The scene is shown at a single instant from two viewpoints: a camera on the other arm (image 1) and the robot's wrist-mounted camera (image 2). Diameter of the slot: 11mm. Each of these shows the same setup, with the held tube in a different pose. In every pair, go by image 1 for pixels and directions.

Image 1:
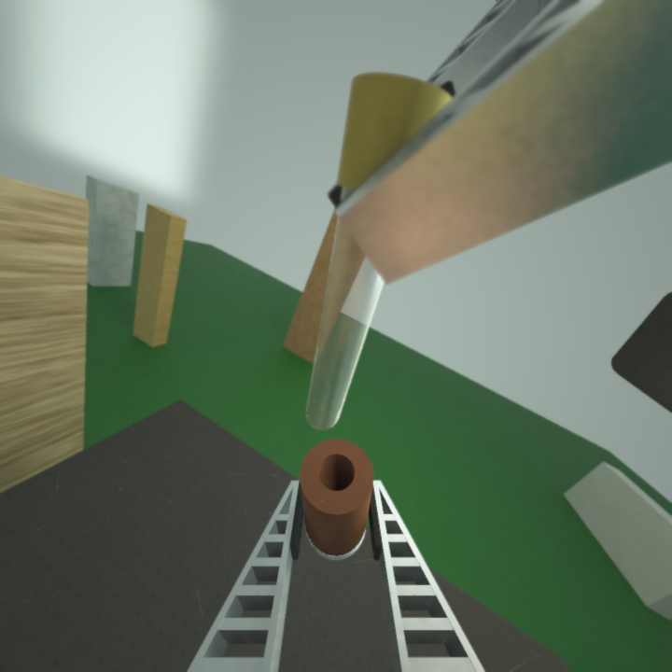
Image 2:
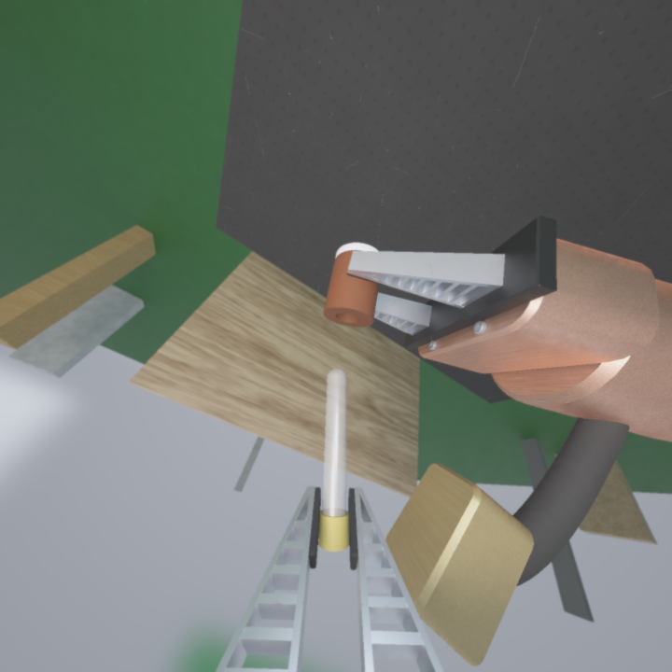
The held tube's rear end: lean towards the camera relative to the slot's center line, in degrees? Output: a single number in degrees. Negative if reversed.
9

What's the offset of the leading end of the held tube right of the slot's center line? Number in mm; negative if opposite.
-4.4
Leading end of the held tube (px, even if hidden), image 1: (320, 420)
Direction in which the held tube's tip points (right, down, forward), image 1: [-0.18, 0.78, 0.60]

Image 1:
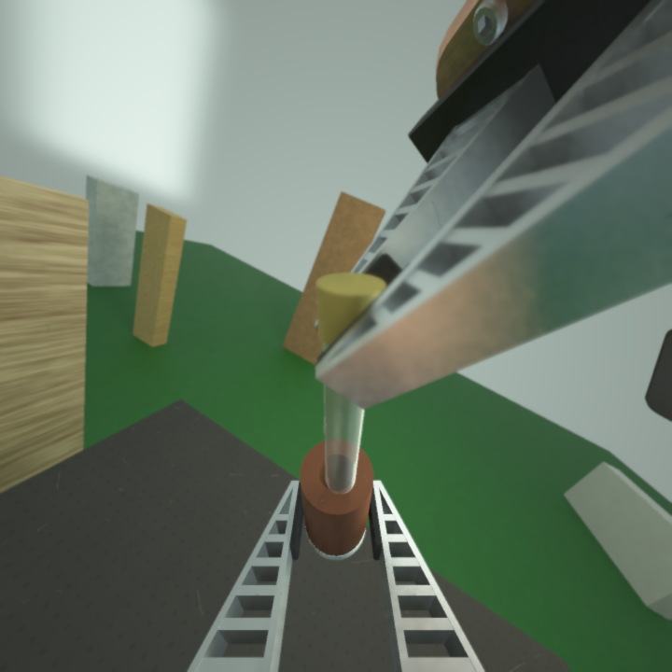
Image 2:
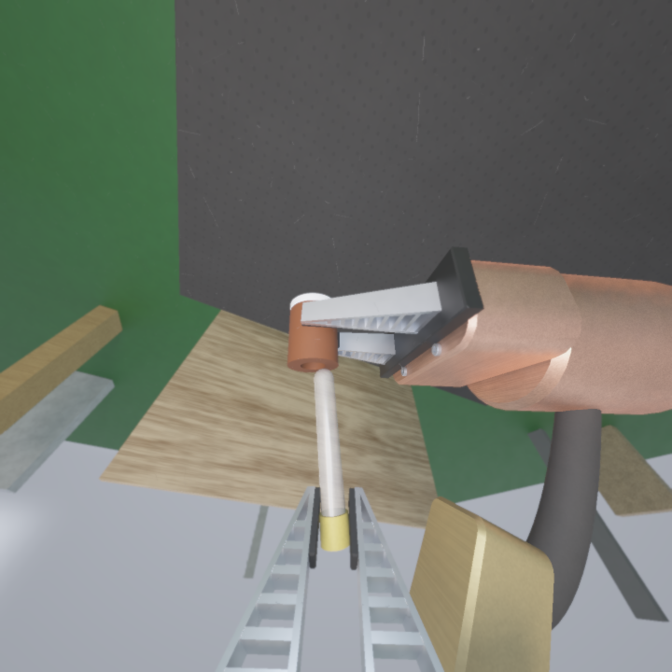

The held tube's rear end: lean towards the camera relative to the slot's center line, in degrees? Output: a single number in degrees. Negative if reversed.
4

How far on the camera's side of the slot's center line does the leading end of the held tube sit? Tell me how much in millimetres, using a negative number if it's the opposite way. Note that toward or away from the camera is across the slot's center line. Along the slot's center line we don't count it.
4.3

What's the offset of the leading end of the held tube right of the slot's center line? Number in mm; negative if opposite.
1.0
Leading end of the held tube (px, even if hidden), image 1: (339, 483)
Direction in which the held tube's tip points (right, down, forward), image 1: [-0.02, 0.85, 0.53]

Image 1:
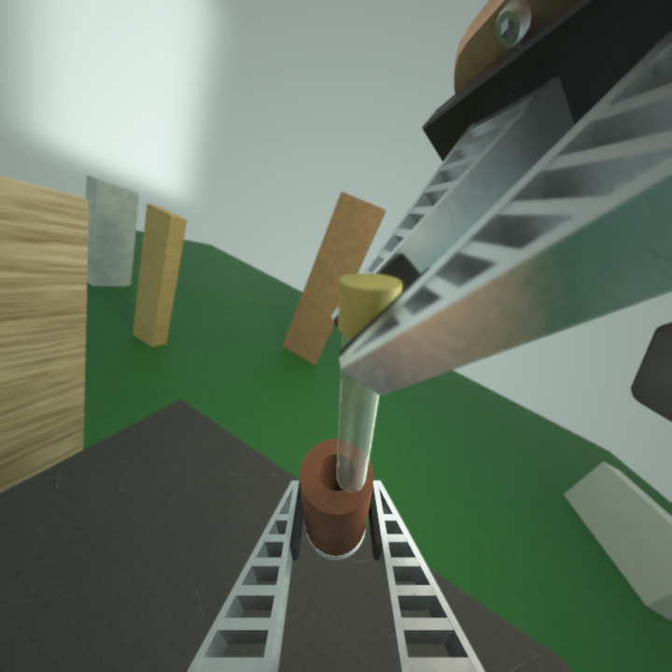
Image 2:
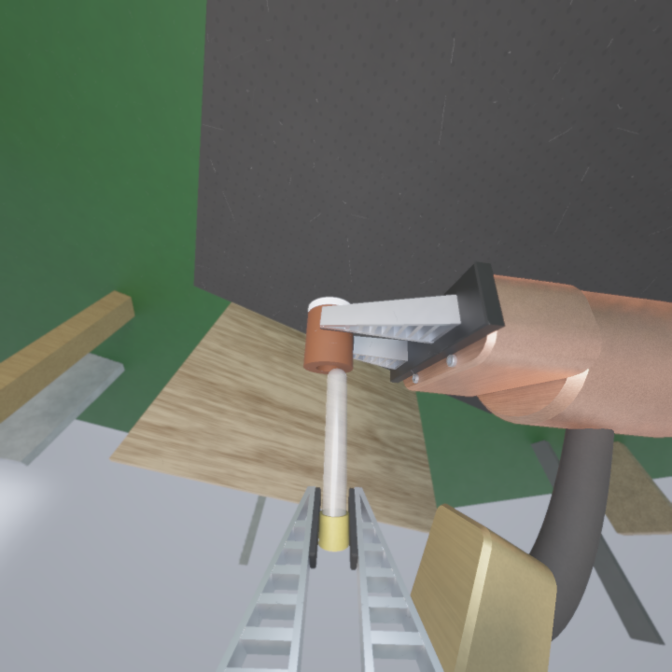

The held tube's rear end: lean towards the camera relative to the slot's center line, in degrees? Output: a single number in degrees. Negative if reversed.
0

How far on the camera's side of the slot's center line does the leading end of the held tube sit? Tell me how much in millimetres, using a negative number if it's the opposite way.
3.4

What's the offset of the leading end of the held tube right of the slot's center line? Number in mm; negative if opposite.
4.1
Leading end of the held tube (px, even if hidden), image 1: (350, 482)
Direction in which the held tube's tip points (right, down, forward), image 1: [-0.02, 0.87, 0.48]
